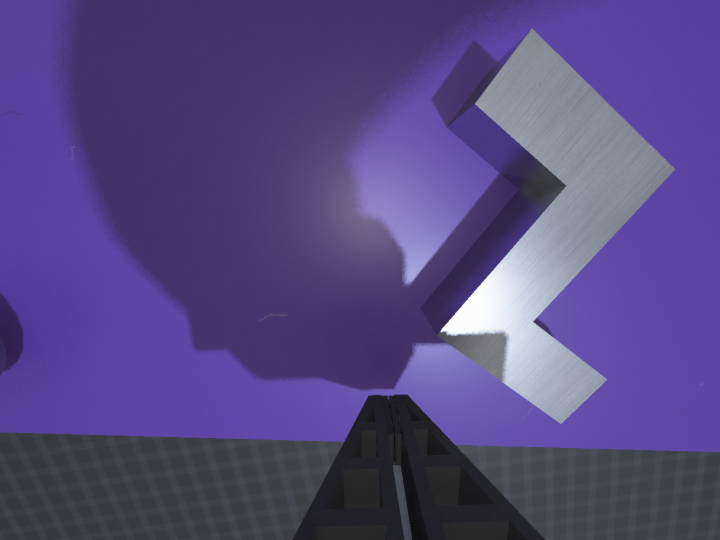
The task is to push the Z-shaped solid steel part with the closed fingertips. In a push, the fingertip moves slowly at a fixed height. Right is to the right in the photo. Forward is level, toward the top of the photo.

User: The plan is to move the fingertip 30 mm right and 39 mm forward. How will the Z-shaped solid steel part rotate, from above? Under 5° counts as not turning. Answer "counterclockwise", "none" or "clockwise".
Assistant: none

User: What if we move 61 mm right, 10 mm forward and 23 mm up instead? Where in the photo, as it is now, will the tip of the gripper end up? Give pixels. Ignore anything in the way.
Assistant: (609, 431)

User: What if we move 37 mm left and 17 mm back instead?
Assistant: (288, 447)
